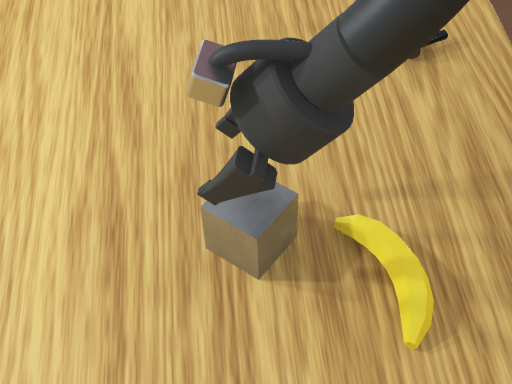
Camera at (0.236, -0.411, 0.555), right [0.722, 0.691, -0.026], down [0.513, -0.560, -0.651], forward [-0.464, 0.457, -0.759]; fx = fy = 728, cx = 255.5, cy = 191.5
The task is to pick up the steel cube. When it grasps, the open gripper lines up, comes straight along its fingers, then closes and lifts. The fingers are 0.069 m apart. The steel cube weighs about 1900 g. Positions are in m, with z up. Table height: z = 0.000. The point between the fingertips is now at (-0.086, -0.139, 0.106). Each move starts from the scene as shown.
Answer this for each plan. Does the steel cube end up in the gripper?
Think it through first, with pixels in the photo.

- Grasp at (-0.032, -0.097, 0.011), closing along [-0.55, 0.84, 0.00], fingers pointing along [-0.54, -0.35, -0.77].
Open fingertips: (289, 265) and (300, 207)
Their height above the table: 0.011 m
Way in: clear.
The fingers overlap it by 0.010 m from their tips.
They meet a corner or a slope.
That's too steep for friction to hold.
Answer: No.

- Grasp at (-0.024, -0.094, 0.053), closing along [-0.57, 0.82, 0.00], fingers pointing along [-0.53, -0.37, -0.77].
Open fingertips: (301, 241) and (309, 181)
Their height above the table: 0.053 m
Way in: clear.
Between the pads: nothing. They close 0.003 m to the side of it.
Answer: No.
